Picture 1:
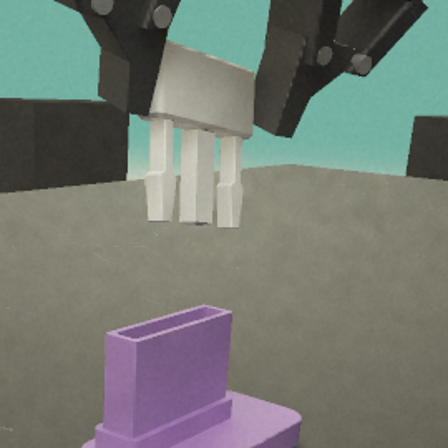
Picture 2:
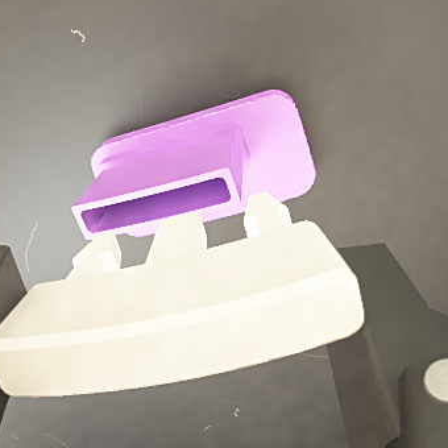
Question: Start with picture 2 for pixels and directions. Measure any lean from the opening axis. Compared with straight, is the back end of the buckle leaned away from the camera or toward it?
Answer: Toward the camera
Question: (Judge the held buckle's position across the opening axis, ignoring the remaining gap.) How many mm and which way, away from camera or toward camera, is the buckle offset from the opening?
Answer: 11 mm toward the camera.
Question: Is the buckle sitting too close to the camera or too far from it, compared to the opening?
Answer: Too close
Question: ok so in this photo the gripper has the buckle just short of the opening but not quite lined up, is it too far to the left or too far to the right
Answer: too far to the right
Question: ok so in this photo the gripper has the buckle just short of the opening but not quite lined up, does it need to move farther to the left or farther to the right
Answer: farther to the left
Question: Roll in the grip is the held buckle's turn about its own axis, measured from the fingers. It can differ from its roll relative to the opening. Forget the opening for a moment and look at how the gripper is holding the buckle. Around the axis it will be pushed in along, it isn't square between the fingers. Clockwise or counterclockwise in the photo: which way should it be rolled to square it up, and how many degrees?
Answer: clockwise, 15.2 degrees
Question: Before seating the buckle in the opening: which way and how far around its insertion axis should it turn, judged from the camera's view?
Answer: counterclockwise 2.1°
